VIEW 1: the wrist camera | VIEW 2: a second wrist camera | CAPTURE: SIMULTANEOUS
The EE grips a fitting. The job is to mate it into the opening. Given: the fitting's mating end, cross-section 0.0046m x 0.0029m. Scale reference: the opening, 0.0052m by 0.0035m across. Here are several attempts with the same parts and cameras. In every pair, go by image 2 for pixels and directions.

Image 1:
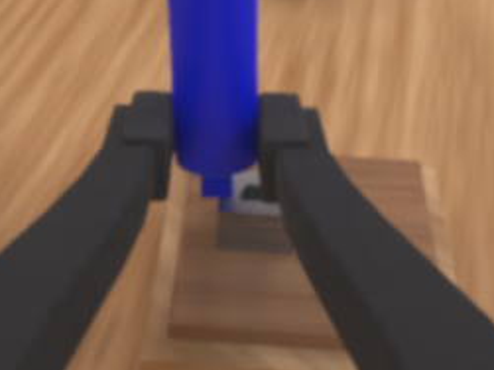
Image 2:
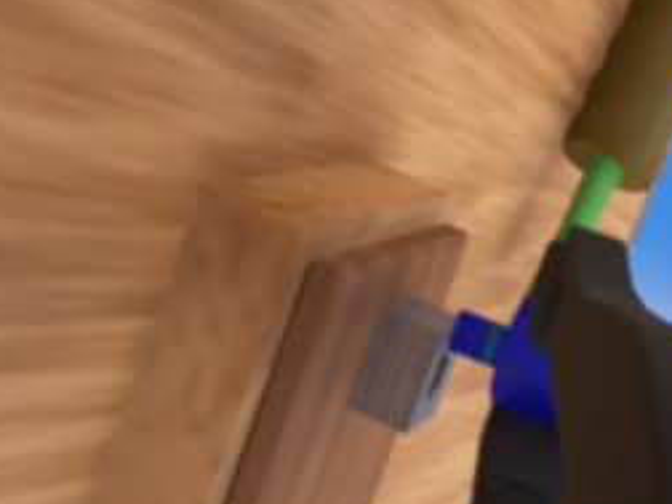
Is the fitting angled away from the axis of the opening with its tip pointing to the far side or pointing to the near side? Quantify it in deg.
1° to the far side

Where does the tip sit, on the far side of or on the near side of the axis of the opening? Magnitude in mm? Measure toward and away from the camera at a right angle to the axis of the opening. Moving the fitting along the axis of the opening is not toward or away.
2.3 mm to the near side

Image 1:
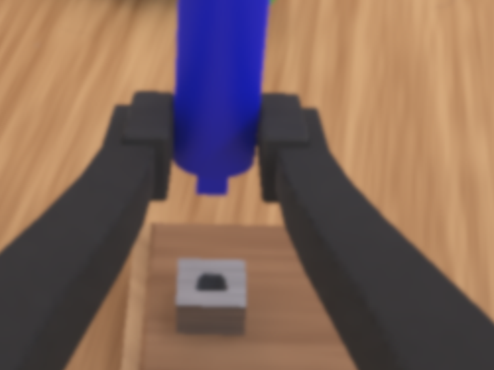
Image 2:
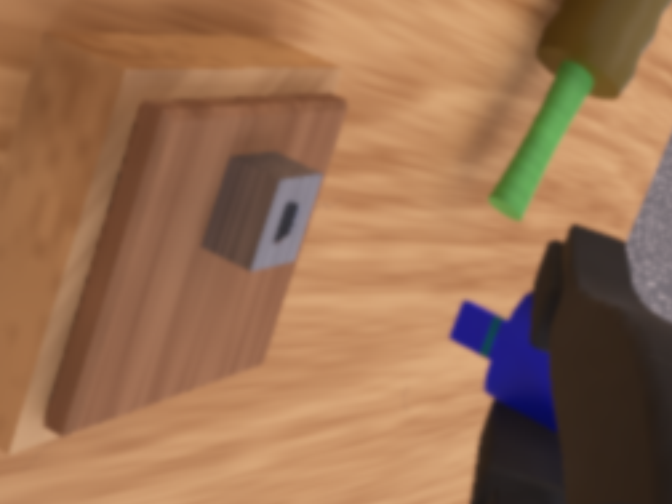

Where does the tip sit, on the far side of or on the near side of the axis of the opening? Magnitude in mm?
4.3 mm to the near side

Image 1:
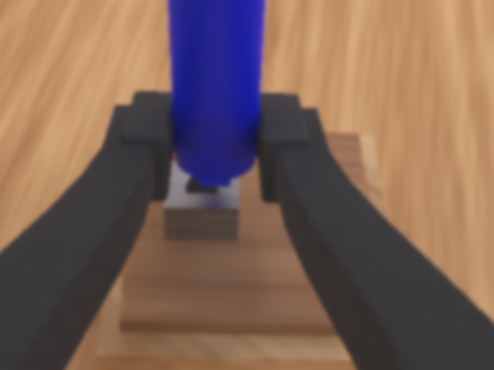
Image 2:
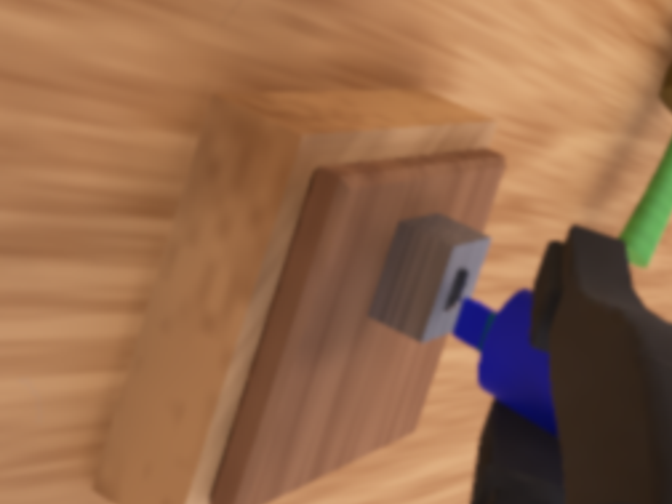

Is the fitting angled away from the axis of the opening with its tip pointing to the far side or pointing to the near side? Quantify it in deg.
13° to the far side

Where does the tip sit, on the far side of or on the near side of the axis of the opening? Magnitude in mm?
0.1 mm to the near side

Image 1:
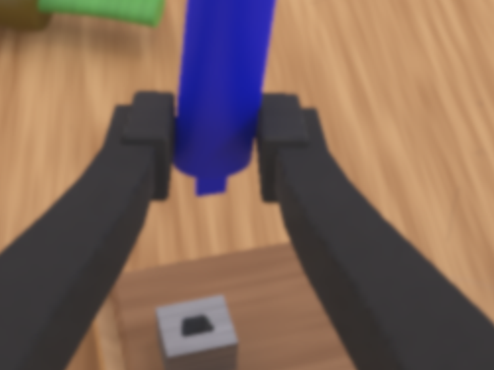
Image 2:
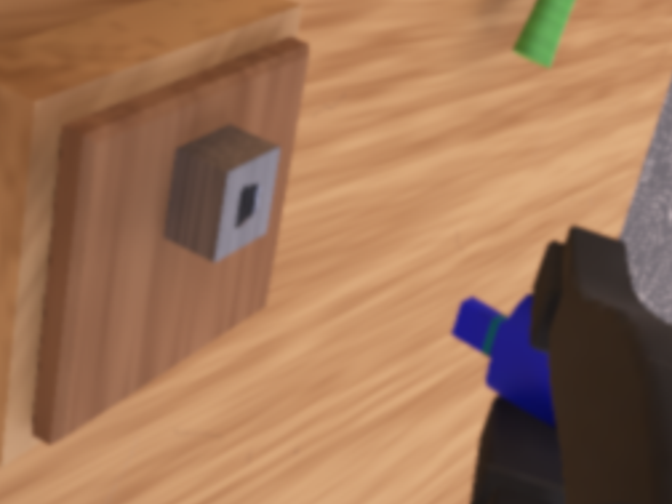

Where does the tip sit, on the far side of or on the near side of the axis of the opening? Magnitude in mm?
3.0 mm to the far side

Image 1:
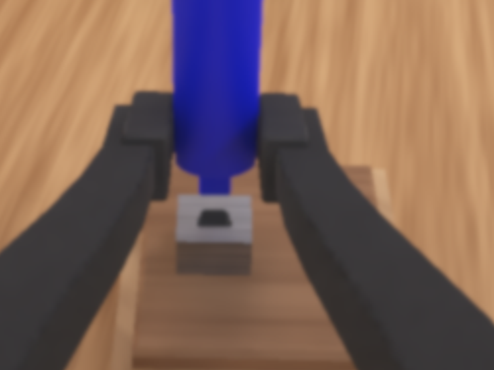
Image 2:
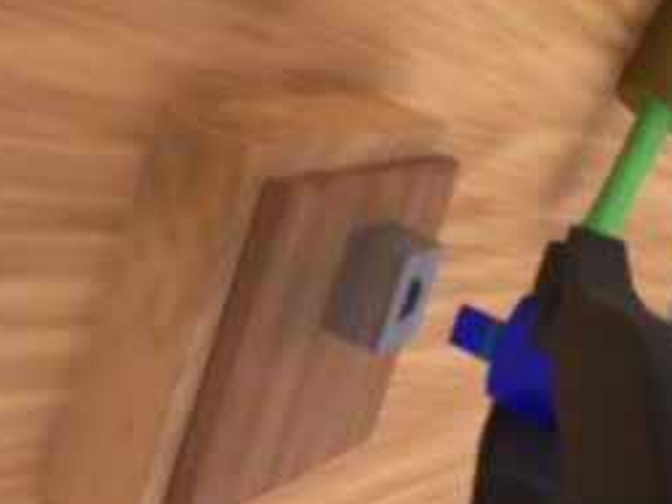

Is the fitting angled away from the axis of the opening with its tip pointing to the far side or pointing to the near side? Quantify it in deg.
0°

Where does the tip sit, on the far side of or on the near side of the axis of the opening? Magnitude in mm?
0.0 mm
